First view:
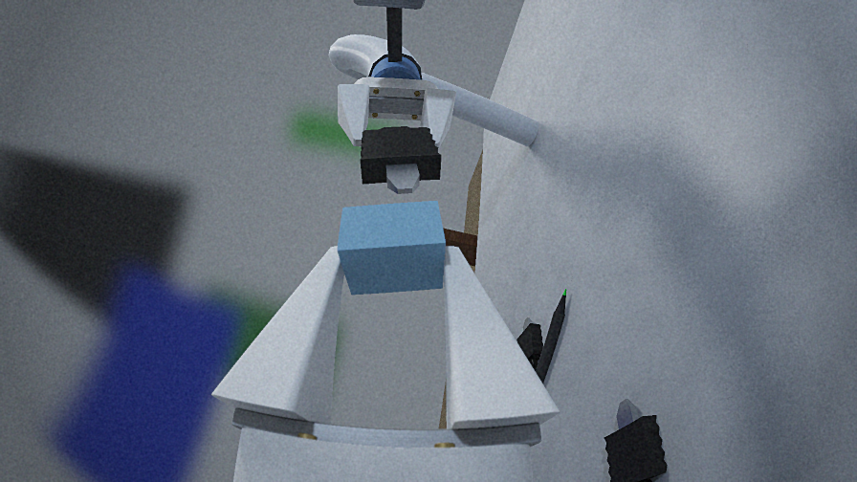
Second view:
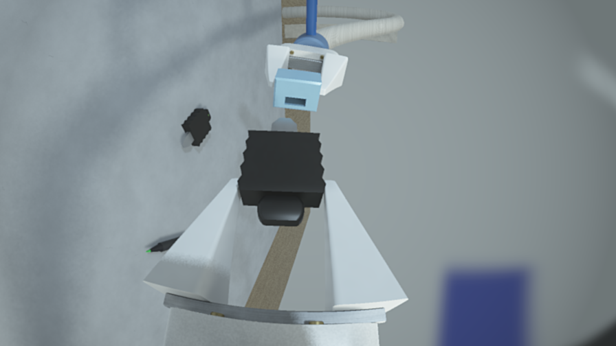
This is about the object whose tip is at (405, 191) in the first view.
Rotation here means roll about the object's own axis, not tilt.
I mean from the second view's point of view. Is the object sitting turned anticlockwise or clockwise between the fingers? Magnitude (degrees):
Clockwise, 5°
